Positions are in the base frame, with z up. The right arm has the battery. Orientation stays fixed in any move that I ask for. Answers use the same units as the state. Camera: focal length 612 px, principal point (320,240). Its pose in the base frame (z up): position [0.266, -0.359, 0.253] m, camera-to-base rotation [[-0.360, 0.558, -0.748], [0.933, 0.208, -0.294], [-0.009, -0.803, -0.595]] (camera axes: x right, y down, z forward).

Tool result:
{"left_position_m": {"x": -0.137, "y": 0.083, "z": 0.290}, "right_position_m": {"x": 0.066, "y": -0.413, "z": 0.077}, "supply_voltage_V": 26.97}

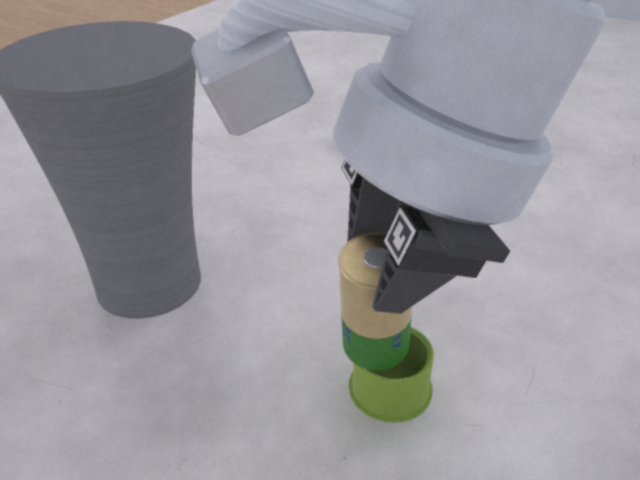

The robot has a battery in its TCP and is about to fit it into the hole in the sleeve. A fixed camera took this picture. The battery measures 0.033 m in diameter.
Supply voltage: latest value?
26.97 V

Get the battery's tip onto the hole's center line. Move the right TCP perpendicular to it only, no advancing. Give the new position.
{"x": 0.066, "y": -0.404, "z": 0.077}
